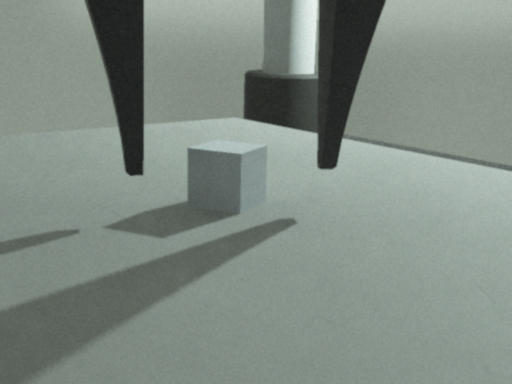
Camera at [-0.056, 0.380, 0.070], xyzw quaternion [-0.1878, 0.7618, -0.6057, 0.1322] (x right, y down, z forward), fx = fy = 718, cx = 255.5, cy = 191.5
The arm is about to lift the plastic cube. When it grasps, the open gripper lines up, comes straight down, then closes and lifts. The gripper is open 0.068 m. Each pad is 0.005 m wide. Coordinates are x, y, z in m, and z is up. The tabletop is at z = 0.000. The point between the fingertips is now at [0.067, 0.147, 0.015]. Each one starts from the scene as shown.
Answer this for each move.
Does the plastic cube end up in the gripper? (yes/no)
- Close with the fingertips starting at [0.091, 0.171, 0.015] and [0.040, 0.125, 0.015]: no
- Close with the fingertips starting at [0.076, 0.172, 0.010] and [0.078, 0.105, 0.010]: yes
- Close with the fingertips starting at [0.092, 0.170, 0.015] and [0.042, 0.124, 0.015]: no
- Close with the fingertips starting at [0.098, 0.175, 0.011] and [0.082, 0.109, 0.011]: no
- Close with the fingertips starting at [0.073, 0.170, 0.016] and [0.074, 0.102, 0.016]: yes
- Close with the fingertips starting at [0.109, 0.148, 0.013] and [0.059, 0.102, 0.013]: no
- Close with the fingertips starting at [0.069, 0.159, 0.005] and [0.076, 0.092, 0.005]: yes
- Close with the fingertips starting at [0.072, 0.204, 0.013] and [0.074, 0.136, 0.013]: no
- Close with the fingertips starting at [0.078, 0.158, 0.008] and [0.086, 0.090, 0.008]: yes
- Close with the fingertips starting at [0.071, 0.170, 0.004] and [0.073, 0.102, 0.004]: yes
